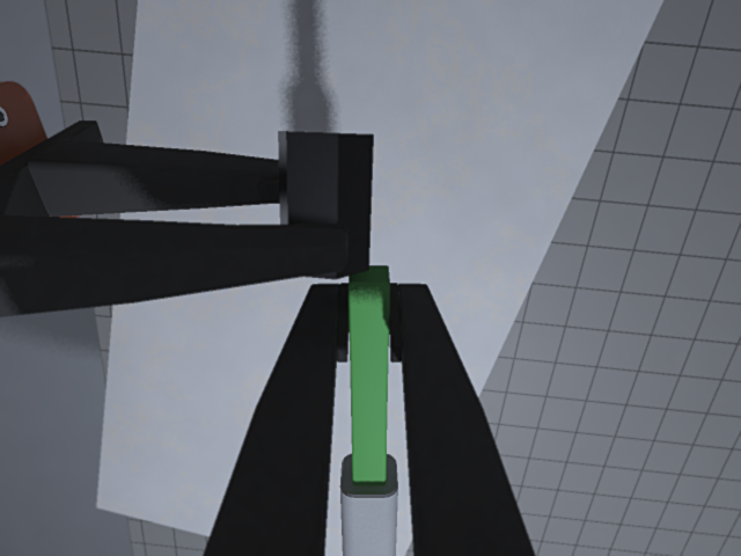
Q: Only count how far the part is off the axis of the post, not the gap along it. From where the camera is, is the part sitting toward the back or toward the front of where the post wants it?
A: front

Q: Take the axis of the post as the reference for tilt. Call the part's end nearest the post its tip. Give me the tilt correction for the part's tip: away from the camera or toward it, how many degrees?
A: Away from the camera, 8°

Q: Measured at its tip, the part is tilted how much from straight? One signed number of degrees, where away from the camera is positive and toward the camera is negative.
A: -8°

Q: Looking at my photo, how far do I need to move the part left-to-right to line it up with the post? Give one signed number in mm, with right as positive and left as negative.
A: +10.3 mm

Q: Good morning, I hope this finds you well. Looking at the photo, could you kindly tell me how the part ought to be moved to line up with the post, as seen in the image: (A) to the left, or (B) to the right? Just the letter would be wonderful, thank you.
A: B

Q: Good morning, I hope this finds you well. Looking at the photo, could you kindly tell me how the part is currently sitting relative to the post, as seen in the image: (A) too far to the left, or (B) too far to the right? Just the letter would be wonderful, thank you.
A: A

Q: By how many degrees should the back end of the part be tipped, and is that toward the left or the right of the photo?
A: 2°, toward the left.
